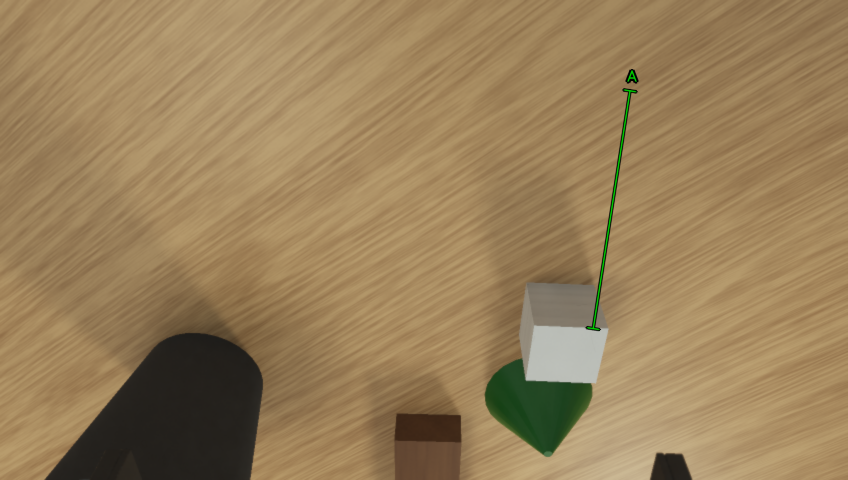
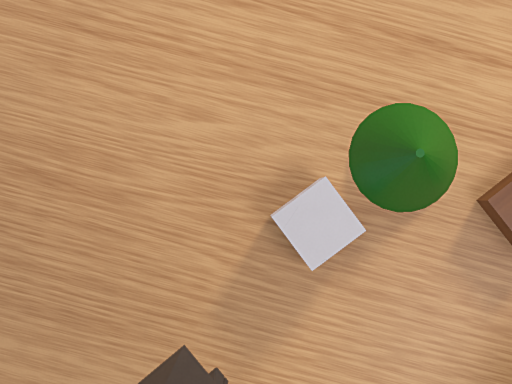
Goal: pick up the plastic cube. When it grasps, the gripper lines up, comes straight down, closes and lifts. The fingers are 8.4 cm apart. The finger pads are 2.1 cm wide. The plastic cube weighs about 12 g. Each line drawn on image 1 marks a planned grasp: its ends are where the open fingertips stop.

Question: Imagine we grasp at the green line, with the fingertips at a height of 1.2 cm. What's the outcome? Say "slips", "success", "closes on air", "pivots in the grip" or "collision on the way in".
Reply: collision on the way in
